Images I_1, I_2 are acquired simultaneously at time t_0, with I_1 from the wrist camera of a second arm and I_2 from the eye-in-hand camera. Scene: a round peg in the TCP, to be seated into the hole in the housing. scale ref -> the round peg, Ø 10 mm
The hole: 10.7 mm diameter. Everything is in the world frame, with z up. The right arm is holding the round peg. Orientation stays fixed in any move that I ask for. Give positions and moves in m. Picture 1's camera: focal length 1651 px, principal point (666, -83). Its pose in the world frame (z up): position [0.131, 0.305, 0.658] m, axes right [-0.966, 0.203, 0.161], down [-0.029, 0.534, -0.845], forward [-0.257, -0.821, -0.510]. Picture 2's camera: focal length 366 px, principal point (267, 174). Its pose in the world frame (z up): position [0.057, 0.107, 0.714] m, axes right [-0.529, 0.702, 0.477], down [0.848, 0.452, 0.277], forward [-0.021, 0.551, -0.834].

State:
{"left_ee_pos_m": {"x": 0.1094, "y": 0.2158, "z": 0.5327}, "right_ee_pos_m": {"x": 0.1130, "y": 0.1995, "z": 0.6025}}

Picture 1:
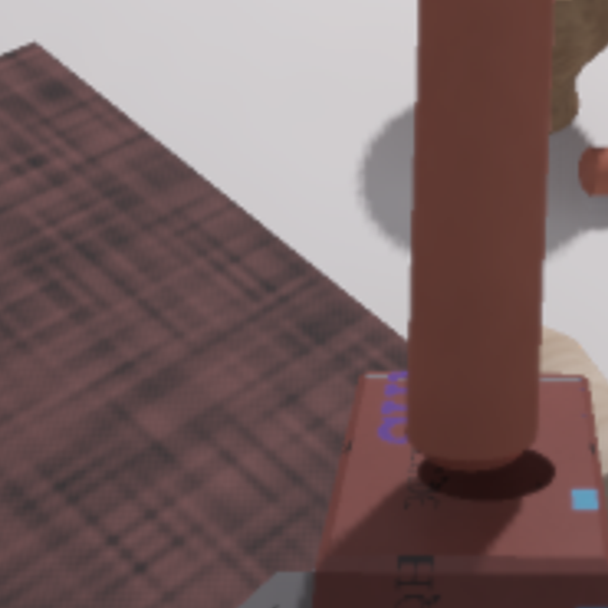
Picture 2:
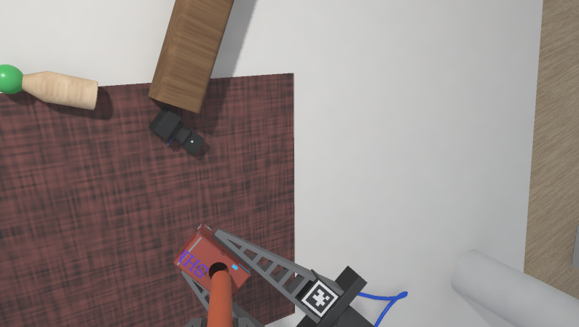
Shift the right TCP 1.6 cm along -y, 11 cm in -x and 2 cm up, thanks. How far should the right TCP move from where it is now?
{"x": -0.1100, "y": -0.0160, "z": 0.0200}
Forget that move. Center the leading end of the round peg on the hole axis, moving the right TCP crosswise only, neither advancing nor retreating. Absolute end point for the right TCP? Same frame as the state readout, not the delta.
{"x": 0.1113, "y": 0.1971, "z": 0.6013}
